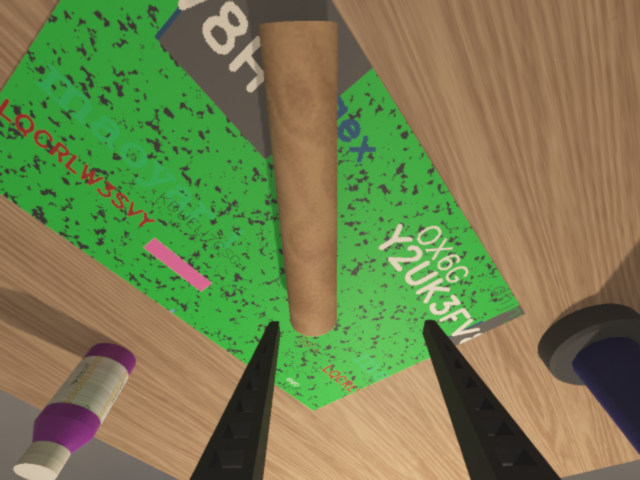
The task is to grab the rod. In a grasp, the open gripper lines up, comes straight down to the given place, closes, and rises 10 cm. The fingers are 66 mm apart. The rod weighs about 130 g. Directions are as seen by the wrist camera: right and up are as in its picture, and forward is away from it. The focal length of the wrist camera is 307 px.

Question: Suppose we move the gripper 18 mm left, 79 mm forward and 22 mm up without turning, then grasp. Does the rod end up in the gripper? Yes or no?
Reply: Yes

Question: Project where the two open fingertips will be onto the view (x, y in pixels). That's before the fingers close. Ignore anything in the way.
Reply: [269, 264] and [361, 264]

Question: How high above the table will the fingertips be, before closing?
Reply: 21 mm
